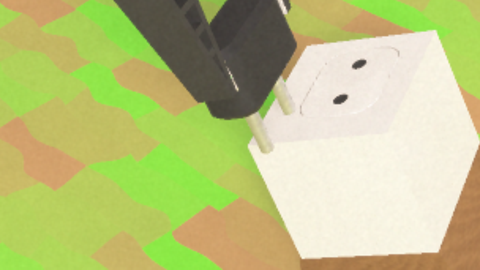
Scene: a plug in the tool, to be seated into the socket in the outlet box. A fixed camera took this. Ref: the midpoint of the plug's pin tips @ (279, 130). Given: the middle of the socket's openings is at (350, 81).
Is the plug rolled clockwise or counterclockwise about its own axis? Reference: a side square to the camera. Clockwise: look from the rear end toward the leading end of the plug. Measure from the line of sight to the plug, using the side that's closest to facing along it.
clockwise
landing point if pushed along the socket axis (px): (291, 157)
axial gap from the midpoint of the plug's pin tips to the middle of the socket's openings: 10.4 mm
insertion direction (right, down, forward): [0.34, 0.87, 0.37]
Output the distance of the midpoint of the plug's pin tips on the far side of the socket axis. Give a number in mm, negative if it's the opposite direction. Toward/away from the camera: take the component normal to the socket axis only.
-27.0
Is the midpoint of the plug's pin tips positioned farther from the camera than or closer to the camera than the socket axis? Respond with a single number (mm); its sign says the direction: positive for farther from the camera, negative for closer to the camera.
-27.0
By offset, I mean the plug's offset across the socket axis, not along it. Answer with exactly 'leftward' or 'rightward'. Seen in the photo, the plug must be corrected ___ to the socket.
rightward
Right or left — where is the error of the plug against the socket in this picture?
Left
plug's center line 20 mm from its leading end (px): (255, 78)
